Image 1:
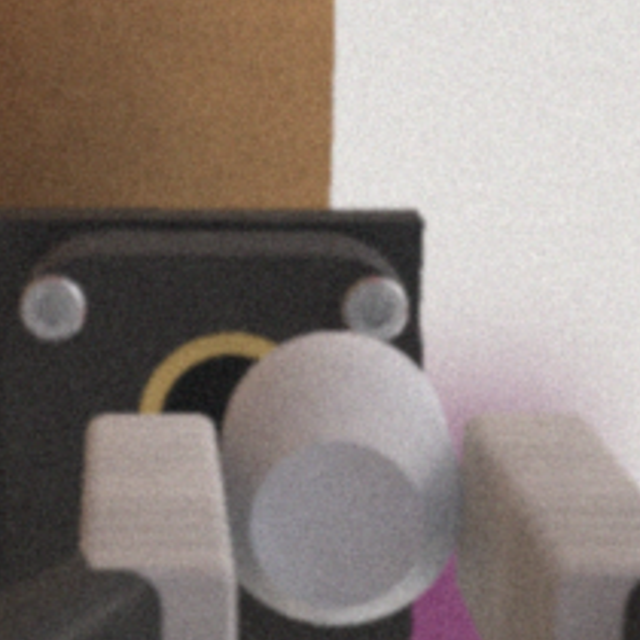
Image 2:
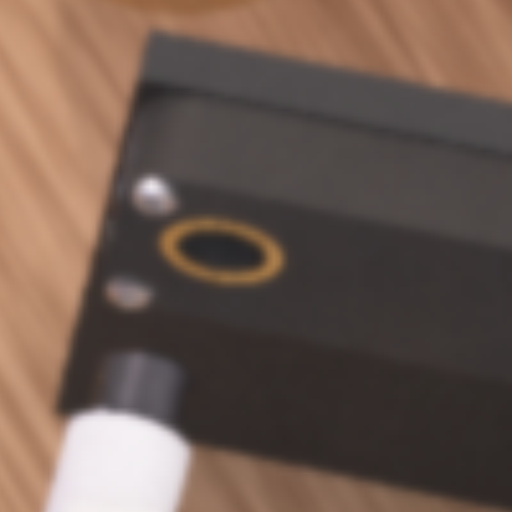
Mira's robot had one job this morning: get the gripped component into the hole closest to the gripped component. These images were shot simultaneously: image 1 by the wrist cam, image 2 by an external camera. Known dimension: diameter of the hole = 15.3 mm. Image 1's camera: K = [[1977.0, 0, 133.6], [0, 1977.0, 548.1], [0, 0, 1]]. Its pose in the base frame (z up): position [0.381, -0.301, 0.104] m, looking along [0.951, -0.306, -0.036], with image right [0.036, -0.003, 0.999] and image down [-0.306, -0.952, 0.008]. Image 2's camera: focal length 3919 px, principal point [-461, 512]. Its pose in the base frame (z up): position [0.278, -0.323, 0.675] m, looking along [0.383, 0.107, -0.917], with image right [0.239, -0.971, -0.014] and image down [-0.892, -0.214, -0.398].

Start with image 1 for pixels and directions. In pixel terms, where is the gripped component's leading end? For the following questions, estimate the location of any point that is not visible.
[332, 411]
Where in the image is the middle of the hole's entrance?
[230, 423]
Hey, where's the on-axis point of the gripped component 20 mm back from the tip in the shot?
[334, 456]
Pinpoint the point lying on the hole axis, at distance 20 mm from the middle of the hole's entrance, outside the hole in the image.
[232, 474]
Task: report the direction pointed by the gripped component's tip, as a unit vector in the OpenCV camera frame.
[0.09, -0.26, 0.96]
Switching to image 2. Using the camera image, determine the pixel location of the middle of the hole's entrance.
[221, 251]
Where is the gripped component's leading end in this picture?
[150, 361]
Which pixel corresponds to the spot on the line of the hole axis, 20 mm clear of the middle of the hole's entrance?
[199, 359]
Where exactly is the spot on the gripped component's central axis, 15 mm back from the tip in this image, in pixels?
[127, 446]
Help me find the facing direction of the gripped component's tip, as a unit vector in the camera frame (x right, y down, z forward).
[0.29, -0.90, 0.33]
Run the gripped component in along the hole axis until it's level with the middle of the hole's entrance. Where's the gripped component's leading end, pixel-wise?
[180, 215]
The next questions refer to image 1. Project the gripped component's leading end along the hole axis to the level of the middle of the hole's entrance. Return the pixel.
[317, 350]
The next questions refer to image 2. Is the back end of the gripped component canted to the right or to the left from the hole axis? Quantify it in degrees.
3 degrees left
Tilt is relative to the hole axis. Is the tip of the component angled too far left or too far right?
Too far right
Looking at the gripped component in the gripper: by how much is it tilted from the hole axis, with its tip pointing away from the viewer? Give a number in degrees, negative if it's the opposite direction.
-3
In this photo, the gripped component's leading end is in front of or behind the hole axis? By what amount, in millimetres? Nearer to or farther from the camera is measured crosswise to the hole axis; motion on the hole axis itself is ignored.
9 mm in front
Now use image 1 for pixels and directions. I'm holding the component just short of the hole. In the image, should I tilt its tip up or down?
Up
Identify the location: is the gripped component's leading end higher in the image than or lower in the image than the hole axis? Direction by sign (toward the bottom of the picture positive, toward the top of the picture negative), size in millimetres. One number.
-8
